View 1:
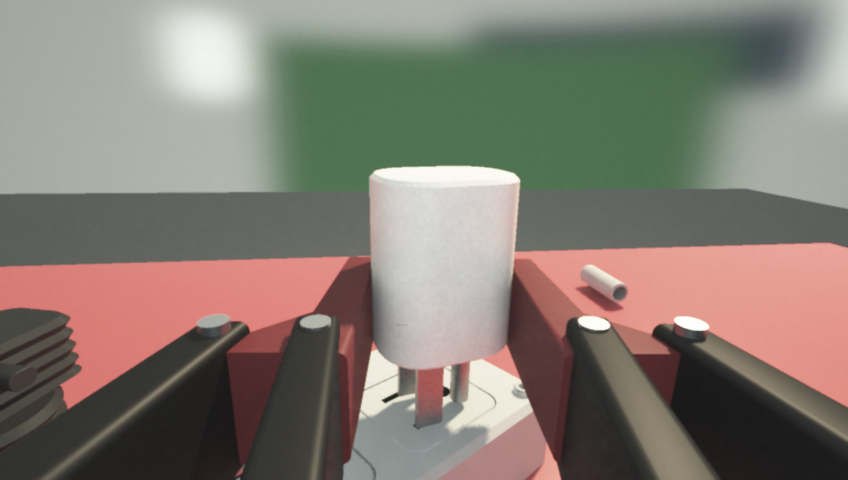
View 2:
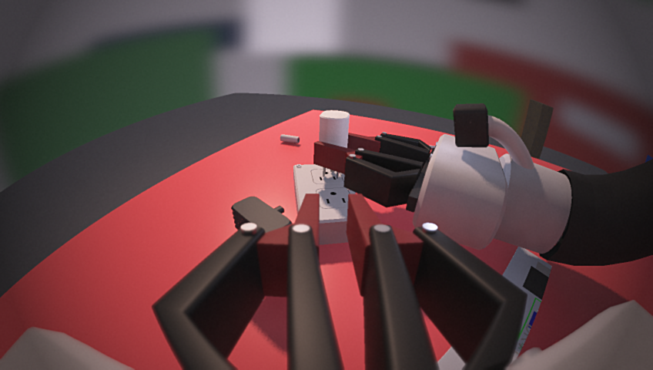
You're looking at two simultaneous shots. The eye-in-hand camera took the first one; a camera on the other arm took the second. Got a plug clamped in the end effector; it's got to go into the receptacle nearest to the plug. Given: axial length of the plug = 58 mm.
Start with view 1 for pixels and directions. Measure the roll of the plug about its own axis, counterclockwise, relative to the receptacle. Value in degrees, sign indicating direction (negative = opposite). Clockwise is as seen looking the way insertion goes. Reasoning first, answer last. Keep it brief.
Across its tip, its midline runs from [407, 411] to [467, 396]
Matched to the receptacle, that would run from [412, 417] to [460, 391]
So it's rolled about 20° clockwise
=> -20
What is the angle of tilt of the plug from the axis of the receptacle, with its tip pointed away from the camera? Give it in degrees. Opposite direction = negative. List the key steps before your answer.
If it were straight, the plug would be seen about 54° from end-on
It's seen about 54° from end-on
Its top leans 54 - 54 = 0°
=> 0
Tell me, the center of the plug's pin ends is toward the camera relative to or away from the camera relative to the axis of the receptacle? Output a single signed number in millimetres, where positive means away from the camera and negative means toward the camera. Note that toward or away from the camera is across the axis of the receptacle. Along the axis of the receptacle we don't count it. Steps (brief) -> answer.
View 1: tip at [437, 403], receptacle at [424, 400]
View 2: tip at [331, 174], receptacle at [326, 175]
Let g be the gap along the axis, d the offset away from view 1's camera, and s the offset to the right in view 1
s ≈ 3.5 mm
In view 1 it looks -0.8 mm out along the axis: 0.81 g + 0.58 d - 0.01 s = -0.8
In view 2 it looks 4.6 mm across the axis (right is positive): -0.84 d + 0.54 s = 4.6
Solving: g = 1.4 mm, d = -3.2 mm
=> -3.2
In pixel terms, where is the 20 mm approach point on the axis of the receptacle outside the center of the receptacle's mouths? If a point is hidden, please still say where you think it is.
[425, 330]
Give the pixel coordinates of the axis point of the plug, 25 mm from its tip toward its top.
[440, 312]
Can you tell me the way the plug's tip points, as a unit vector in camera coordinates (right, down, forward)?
[-0.02, 0.96, 0.28]
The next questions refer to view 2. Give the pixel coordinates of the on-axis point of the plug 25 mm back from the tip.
[333, 149]
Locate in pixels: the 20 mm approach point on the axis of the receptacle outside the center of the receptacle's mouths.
[327, 156]
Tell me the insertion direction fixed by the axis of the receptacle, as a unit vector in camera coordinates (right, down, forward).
[-0.04, 0.87, 0.49]
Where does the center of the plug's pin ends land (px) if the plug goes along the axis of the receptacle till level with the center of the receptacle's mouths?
[331, 175]
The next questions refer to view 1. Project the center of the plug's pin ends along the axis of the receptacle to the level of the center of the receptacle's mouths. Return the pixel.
[437, 408]
